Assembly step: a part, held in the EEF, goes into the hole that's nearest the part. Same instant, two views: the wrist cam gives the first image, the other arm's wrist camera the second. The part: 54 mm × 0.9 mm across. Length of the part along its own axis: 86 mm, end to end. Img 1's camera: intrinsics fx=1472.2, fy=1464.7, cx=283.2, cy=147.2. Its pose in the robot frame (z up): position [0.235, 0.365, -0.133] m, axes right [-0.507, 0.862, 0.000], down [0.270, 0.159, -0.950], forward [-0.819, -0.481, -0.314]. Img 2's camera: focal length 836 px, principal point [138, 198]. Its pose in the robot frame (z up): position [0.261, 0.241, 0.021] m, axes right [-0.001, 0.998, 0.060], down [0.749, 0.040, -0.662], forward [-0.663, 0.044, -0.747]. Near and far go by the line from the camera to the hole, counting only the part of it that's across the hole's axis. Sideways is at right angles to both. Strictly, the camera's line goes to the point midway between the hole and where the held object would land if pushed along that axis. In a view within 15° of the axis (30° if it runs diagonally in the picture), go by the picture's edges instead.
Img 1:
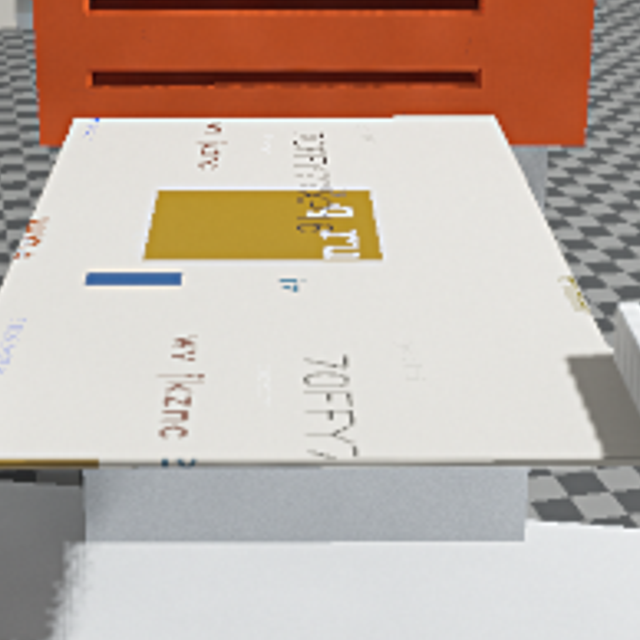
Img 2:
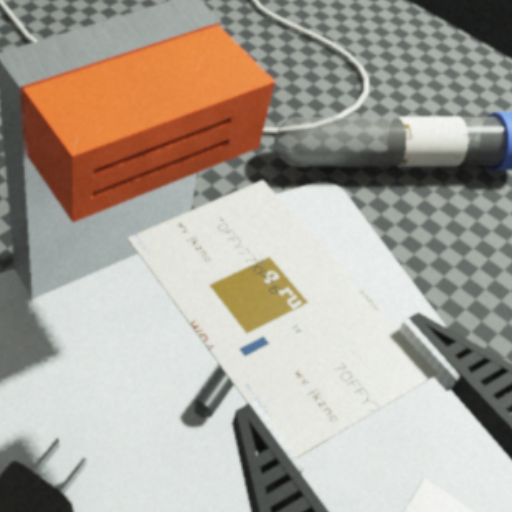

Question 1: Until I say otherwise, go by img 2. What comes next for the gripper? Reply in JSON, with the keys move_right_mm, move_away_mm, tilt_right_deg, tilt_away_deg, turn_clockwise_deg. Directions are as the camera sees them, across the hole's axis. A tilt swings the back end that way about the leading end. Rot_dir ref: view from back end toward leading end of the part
{"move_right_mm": -0.2, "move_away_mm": 0.4, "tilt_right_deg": 0, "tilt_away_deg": 0, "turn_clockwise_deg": 0}
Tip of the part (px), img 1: [285, 120]
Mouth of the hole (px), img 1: [284, 78]
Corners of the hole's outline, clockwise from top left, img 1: [93, 71], [475, 71], [475, 85], [94, 85]
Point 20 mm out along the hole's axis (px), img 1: [285, 119]
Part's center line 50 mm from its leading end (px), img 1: [289, 272]
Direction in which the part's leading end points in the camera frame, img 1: [-0.01, -0.31, 0.95]
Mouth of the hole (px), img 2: [163, 167]
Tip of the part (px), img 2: [197, 208]
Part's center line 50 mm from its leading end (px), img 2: [288, 320]
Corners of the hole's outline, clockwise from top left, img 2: [94, 192], [227, 140], [227, 144], [94, 196]
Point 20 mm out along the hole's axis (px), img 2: [194, 206]
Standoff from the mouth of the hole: 22 mm
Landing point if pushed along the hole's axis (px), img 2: [163, 166]
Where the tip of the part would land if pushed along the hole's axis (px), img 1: [284, 75]
